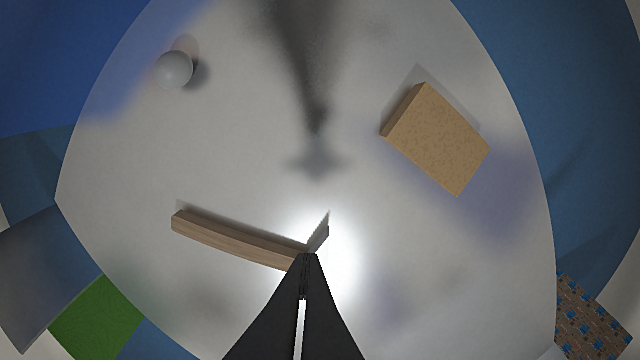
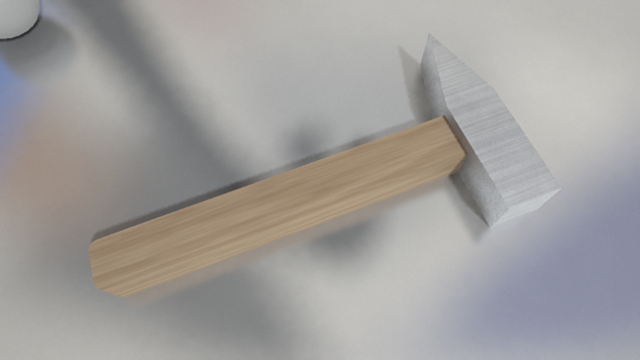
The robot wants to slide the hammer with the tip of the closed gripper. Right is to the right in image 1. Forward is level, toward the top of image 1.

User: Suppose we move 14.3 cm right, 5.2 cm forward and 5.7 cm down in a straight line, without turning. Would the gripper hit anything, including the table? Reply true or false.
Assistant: false
